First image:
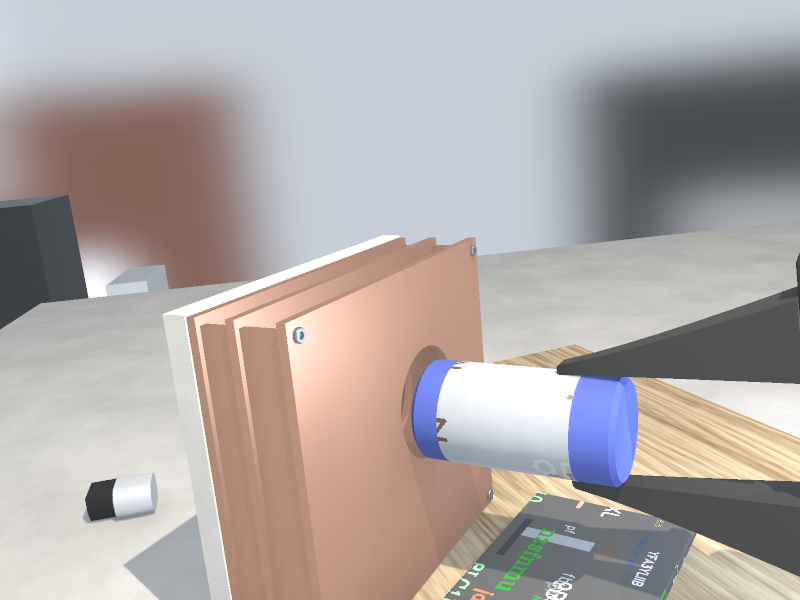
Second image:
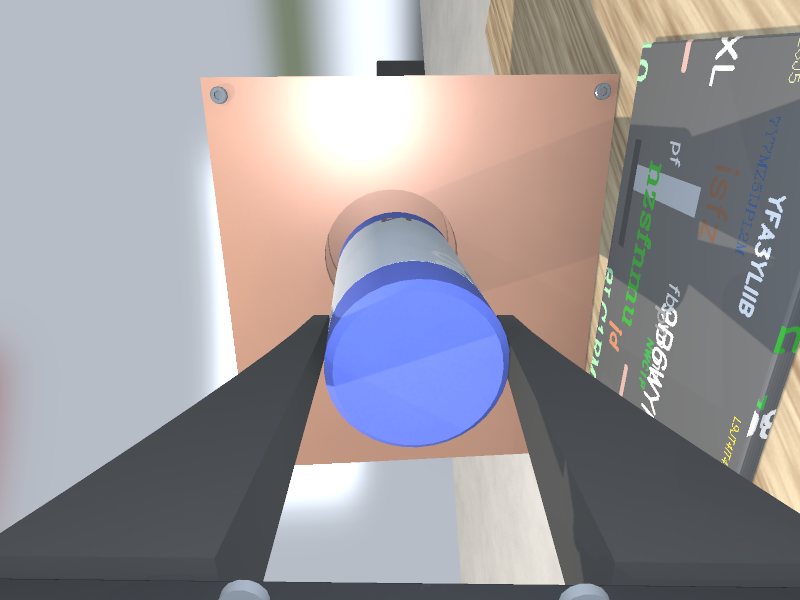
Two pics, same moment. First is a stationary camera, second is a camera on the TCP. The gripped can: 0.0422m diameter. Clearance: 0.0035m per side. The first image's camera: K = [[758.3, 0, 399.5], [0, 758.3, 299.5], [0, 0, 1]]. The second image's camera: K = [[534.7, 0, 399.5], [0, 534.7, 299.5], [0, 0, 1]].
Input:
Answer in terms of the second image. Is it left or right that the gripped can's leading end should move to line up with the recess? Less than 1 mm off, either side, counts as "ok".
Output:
ok
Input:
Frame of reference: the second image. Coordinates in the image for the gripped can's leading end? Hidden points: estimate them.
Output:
(395, 268)
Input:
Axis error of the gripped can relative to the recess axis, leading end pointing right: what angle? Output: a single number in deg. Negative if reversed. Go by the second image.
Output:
0
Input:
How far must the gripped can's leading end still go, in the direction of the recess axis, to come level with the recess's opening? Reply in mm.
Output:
4 mm
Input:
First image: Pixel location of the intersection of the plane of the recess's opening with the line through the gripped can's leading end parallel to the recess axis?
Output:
(425, 407)
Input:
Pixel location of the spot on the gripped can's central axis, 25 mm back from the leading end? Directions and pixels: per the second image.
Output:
(400, 289)
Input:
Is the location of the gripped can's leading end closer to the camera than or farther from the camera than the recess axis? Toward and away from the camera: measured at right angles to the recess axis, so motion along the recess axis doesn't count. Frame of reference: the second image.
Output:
farther
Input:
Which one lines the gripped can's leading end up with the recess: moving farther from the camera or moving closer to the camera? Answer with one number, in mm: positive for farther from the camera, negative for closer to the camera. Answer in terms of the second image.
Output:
-4
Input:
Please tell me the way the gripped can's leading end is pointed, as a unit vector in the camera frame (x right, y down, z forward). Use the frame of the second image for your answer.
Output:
[-0.07, -0.34, 0.94]
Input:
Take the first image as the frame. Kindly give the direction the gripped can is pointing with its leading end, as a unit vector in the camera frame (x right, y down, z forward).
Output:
[-0.87, -0.04, 0.49]
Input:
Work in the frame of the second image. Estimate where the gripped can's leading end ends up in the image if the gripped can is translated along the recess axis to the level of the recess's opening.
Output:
(395, 265)
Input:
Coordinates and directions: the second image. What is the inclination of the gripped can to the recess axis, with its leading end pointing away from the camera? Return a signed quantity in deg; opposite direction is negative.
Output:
0
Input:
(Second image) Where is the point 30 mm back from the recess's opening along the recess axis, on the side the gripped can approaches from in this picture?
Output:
(396, 280)
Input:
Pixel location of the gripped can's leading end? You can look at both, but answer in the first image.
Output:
(432, 407)
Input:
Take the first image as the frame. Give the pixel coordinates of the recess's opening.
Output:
(428, 401)
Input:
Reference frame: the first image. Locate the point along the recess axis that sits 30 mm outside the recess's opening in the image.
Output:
(492, 408)
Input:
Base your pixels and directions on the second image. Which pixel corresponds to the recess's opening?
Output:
(391, 256)
